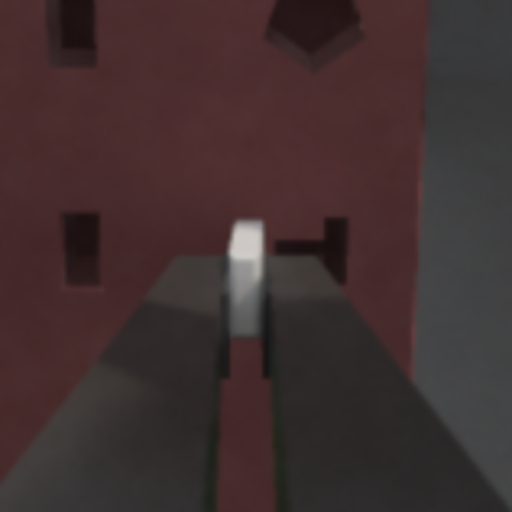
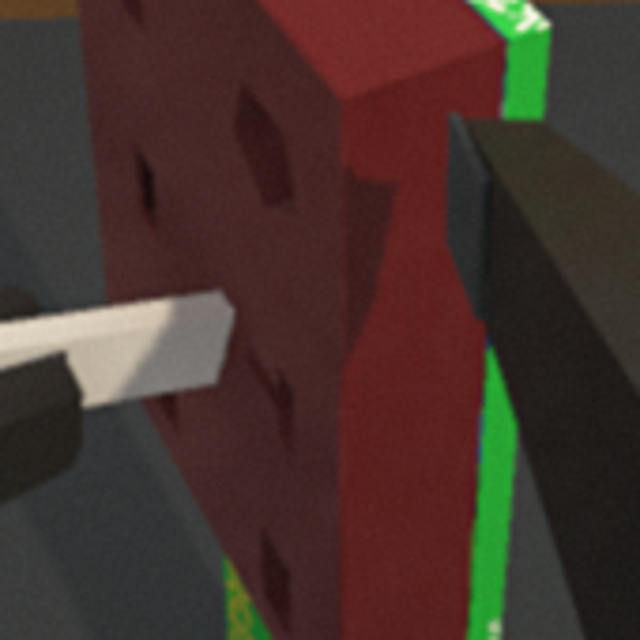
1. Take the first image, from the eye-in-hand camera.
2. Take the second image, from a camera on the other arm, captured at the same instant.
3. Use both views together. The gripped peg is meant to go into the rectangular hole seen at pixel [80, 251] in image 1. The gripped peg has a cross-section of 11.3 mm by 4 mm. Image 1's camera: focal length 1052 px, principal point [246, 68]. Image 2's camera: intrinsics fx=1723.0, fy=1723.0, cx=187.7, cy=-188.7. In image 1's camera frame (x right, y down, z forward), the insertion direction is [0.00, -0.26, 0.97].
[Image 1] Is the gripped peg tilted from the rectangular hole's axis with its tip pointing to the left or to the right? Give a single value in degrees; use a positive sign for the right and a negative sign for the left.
4
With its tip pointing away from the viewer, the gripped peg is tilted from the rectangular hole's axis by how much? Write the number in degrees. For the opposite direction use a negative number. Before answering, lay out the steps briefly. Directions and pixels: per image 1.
If it were straight, the gripped peg would be seen about 25° from end-on
It's seen about 9° from end-on
Its rear end leans 25 - 9 = 16° toward the viewer, so its tip points away from the viewer
=> 16
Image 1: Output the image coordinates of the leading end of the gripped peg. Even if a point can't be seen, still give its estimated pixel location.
[249, 256]
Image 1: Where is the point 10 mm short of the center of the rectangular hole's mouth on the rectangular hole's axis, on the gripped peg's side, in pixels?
[70, 279]
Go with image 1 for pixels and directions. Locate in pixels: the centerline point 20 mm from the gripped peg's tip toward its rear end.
[246, 280]
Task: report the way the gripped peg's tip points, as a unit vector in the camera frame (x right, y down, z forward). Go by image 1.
[0.02, 0.01, 1.00]
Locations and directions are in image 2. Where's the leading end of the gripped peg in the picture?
[223, 336]
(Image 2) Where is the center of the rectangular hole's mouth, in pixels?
[146, 193]
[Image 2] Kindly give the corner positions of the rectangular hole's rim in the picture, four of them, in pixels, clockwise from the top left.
[135, 146], [151, 171], [157, 240], [140, 214]
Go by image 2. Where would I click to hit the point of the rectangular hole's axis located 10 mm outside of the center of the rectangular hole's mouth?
[78, 218]
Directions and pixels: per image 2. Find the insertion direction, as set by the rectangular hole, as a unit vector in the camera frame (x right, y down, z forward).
[0.91, -0.26, 0.34]
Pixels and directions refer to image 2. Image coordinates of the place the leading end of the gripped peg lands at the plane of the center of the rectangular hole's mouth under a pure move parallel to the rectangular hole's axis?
[233, 332]
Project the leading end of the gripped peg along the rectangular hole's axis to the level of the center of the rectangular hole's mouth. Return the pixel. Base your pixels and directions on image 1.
[249, 252]
